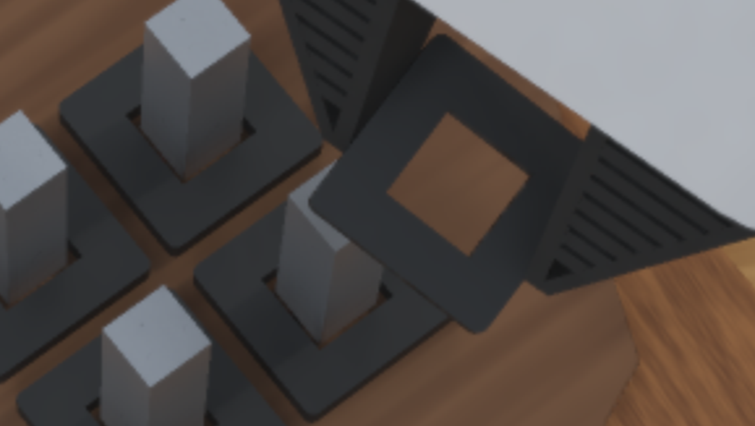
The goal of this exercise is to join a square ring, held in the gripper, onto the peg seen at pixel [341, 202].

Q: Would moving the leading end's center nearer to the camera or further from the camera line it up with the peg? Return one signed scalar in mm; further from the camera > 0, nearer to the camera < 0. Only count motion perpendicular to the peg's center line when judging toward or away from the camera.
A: 6.8
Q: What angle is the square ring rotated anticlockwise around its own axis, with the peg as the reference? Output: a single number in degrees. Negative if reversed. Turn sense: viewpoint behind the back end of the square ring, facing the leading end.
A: 16
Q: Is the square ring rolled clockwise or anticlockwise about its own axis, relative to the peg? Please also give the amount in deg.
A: 16 degrees anticlockwise
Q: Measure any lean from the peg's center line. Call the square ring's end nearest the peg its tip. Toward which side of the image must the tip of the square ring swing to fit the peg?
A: Right
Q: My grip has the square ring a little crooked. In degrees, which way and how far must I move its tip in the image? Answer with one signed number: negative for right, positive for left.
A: -6°
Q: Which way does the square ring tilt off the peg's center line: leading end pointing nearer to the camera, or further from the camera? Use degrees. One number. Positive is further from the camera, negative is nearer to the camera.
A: 16
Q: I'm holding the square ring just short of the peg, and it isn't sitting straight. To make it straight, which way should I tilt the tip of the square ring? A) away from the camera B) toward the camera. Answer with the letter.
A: B
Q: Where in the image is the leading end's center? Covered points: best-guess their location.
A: x=455, y=185
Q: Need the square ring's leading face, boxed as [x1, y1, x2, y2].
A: [303, 32, 606, 338]
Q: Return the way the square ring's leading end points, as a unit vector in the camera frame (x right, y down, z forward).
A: [-0.15, 0.02, 0.99]
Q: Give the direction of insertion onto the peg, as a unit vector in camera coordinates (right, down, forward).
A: [-0.10, 0.31, 0.95]
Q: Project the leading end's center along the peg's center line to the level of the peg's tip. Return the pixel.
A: x=435, y=269
